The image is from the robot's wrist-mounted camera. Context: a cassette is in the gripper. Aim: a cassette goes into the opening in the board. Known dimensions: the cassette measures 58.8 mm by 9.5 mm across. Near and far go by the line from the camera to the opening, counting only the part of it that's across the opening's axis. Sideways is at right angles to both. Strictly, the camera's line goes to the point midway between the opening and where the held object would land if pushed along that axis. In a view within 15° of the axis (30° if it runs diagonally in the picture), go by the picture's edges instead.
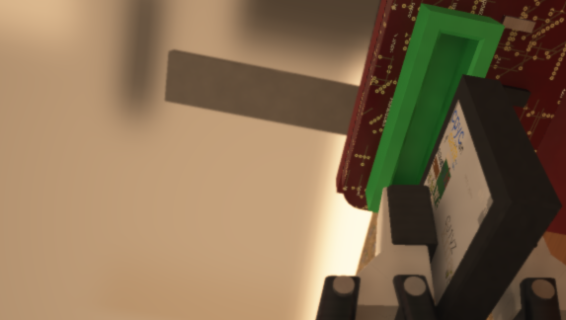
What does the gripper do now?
Tilt the cassette's rear end 7 deg to the right and 7 deg nearer to the camera, pivoting on its leading end. Shift the cassette 2 mm to the right and 2 mm further from the camera. Then push it straight in.
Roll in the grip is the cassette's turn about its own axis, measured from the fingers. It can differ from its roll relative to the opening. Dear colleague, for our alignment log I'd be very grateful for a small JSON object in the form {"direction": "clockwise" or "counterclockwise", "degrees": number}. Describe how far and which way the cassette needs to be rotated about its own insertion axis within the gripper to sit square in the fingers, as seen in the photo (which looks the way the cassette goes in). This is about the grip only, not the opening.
{"direction": "counterclockwise", "degrees": 9}
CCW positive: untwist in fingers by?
+9°
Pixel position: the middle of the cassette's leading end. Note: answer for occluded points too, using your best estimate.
(440, 170)
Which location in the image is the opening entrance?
(429, 128)
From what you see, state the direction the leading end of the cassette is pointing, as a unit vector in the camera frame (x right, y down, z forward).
[0.09, -0.66, 0.75]
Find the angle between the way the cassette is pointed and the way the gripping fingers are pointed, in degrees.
13
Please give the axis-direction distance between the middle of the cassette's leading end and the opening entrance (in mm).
34
